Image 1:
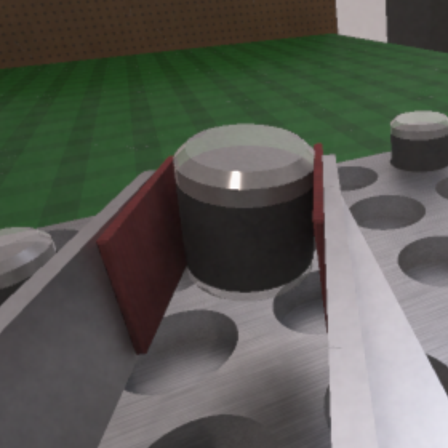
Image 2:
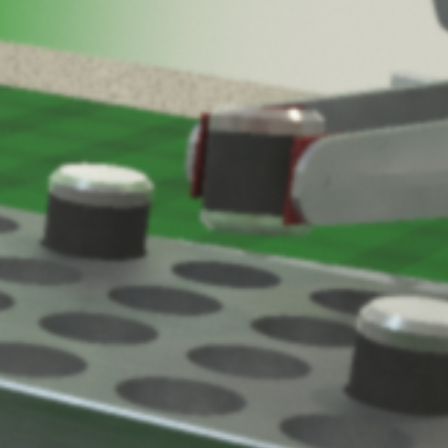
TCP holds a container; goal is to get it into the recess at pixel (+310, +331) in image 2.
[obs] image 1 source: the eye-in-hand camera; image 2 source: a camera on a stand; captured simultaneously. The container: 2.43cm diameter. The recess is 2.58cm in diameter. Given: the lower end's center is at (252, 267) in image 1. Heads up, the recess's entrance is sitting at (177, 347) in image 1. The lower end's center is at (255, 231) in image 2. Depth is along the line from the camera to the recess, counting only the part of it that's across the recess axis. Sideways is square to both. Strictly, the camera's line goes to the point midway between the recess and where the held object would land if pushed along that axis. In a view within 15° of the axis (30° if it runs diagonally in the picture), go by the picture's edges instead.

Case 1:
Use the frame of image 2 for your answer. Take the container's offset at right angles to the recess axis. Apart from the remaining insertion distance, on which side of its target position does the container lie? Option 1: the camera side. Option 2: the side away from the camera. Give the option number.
2
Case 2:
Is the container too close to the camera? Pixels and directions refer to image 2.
No.
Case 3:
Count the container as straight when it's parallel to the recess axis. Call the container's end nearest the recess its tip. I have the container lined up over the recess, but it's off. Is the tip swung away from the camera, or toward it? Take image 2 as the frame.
Toward the camera.
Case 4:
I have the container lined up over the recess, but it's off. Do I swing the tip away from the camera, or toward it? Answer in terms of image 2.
Away from the camera.
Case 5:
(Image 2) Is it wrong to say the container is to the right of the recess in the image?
Yes
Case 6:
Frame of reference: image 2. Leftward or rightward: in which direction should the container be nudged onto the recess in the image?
Rightward
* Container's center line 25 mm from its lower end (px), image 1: (247, 153)
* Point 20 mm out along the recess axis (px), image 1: (153, 268)
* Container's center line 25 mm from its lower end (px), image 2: (267, 115)
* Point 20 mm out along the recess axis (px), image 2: (324, 240)
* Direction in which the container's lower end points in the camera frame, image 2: [-0.06, 0.98, 0.20]
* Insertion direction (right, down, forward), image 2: [-0.07, 0.93, 0.36]
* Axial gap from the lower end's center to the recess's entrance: 17.7 mm
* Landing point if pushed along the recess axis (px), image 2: (244, 310)
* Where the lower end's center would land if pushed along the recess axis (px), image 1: (265, 336)
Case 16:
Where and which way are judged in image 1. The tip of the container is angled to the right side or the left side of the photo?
It is angled to the left side.
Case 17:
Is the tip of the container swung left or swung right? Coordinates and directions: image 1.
It's swung left.
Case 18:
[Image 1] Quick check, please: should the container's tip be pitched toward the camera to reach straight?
Yes
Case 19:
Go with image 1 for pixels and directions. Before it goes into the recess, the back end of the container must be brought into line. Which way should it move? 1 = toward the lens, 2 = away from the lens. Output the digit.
2
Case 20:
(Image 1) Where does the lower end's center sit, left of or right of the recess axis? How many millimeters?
Right, 18.0 mm
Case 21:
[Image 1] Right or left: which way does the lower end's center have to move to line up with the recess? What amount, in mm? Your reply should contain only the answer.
Left, 18.0 mm
